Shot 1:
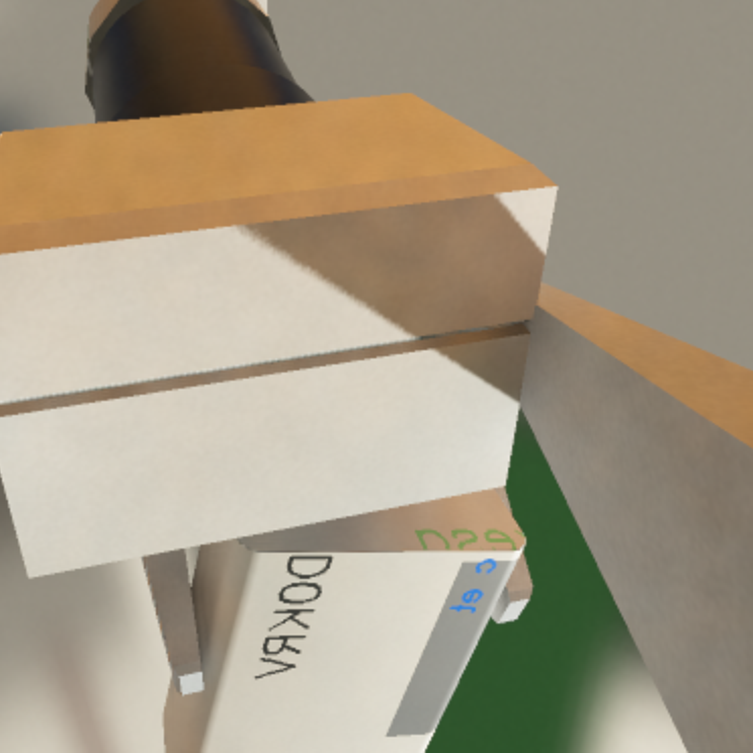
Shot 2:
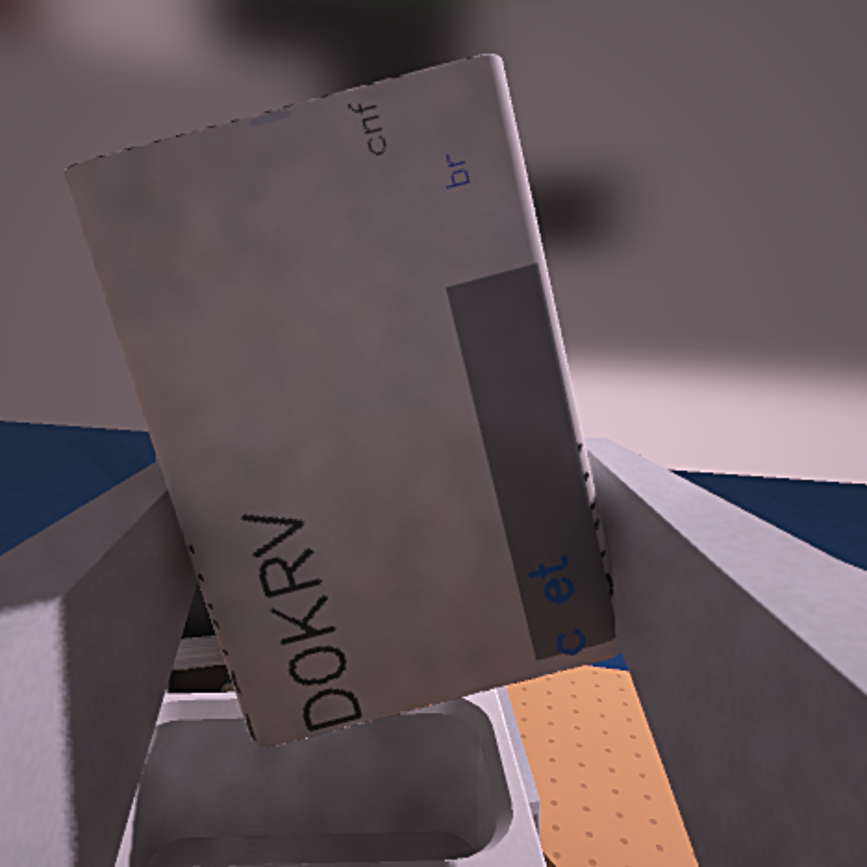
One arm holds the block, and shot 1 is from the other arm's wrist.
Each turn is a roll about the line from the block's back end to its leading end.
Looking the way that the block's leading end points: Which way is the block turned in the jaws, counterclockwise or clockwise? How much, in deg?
counterclockwise, 2°
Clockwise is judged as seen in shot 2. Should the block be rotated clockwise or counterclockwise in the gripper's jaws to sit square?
clockwise
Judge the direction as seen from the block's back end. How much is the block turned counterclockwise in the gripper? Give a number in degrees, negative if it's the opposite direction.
2
